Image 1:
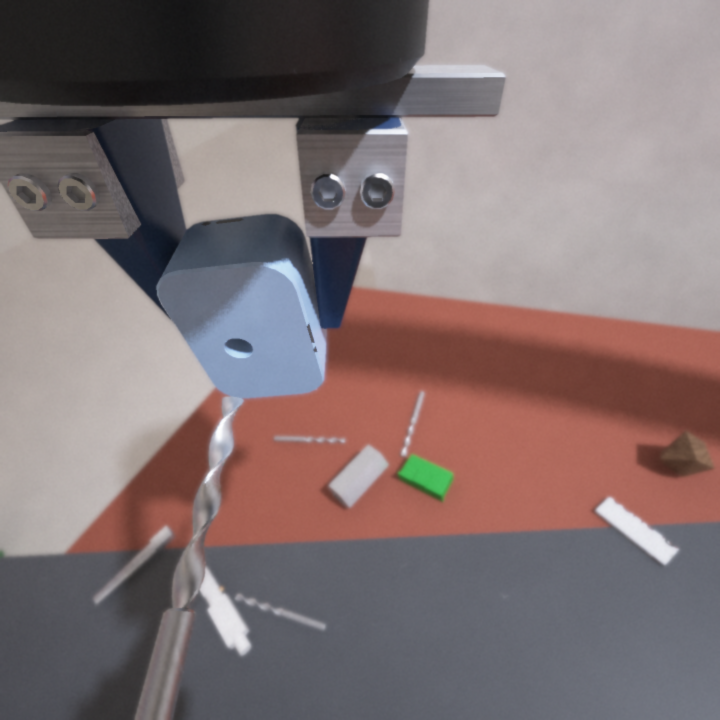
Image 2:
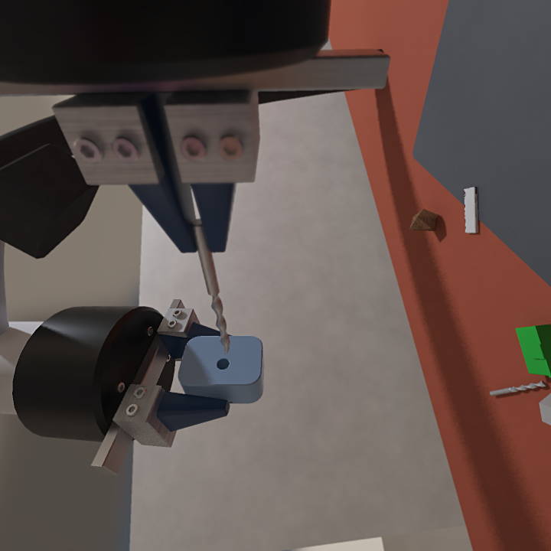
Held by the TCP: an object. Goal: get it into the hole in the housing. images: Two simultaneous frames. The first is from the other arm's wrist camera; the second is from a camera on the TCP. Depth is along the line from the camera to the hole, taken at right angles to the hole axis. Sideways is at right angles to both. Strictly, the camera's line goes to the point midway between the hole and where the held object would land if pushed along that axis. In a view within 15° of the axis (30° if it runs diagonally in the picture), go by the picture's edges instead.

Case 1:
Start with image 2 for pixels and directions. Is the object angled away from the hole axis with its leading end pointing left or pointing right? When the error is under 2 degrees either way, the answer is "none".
none
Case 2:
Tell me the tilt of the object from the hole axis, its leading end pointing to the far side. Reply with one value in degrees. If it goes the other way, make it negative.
0.0
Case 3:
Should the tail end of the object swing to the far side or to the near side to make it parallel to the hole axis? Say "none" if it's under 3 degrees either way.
none
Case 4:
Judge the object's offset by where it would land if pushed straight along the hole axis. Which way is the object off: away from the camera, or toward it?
toward
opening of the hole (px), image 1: [238, 348]
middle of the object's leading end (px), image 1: [233, 399]
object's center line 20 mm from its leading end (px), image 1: [210, 489]
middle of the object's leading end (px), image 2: [226, 350]
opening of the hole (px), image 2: [223, 363]
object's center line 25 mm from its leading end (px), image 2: [219, 315]
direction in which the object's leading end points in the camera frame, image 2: [0.02, 0.74, 0.67]
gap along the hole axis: 11.9 mm
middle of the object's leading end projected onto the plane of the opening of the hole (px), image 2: [229, 363]
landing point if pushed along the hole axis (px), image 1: [243, 358]
